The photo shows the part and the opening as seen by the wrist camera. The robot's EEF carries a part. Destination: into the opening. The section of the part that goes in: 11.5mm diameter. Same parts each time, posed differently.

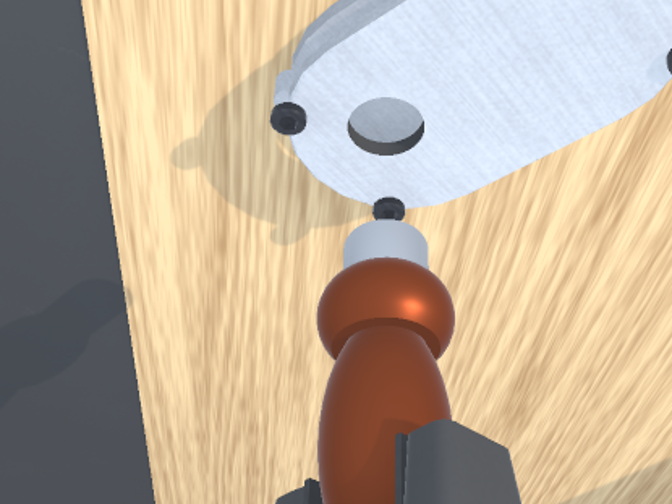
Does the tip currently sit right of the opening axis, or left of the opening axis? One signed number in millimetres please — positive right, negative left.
0

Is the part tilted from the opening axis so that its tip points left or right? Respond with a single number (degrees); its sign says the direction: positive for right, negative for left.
0

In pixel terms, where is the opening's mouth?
(386, 127)

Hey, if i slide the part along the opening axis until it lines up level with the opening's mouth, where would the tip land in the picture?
(386, 127)

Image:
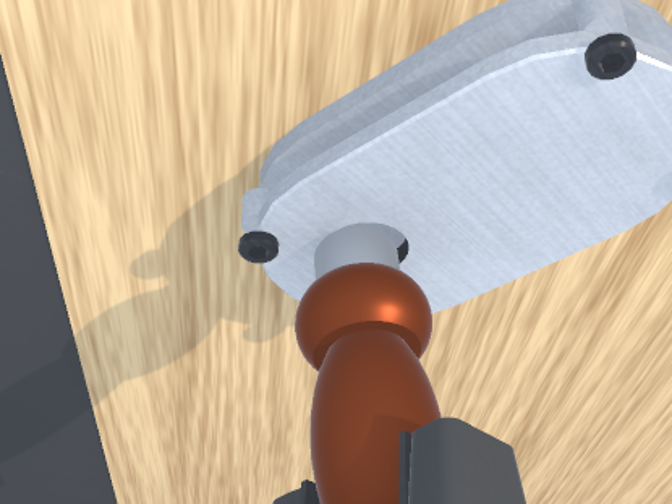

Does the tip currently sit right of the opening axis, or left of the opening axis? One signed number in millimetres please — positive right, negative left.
-2

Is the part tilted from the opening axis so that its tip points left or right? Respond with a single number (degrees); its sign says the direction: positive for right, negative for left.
-4

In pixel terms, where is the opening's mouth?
(366, 249)

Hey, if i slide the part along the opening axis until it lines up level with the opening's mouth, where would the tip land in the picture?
(355, 249)
